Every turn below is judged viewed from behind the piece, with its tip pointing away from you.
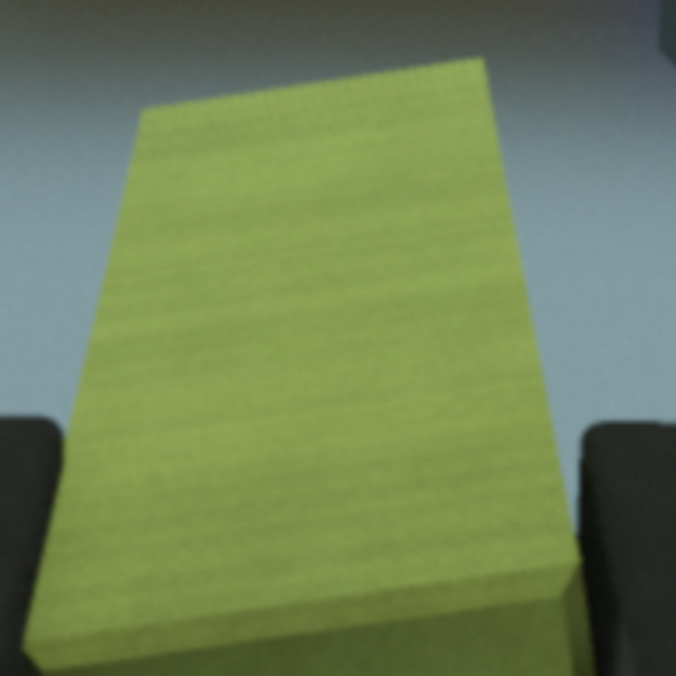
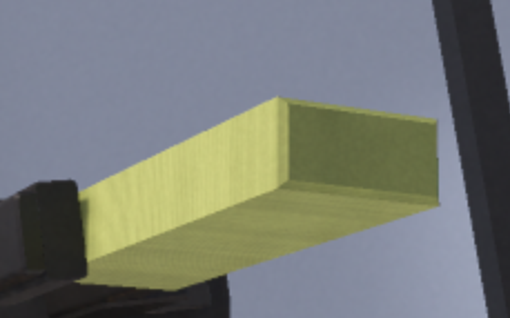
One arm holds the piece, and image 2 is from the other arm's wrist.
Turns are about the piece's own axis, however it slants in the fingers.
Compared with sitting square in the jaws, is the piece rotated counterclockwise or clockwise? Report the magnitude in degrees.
counterclockwise, 10°
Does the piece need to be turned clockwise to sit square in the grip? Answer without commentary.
yes
